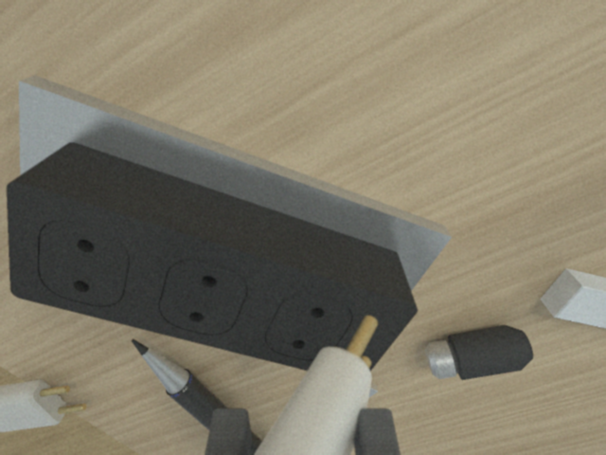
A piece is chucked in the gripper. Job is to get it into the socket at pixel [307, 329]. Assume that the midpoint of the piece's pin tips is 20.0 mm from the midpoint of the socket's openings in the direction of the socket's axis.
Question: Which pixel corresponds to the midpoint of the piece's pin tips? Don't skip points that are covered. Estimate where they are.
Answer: (368, 341)
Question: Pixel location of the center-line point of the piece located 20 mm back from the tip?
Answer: (341, 391)
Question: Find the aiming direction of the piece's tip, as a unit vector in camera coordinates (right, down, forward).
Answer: [0.50, -0.49, 0.71]
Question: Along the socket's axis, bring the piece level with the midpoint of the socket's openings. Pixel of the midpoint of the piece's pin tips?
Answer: (360, 296)
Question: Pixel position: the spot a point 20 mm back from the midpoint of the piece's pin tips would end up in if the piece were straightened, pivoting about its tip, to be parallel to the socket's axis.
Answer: (379, 399)
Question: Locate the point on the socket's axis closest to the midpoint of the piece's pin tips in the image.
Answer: (308, 374)
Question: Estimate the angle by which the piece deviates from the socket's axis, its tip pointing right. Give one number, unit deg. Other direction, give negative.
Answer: 30
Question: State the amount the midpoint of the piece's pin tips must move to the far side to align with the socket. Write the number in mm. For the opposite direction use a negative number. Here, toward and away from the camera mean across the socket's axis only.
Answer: 15
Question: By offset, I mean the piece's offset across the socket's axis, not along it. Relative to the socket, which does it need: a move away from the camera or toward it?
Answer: away
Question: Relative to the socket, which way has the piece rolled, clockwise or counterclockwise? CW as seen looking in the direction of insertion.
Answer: counterclockwise
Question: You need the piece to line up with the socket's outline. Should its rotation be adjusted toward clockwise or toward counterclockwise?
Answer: It should be adjusted toward clockwise.
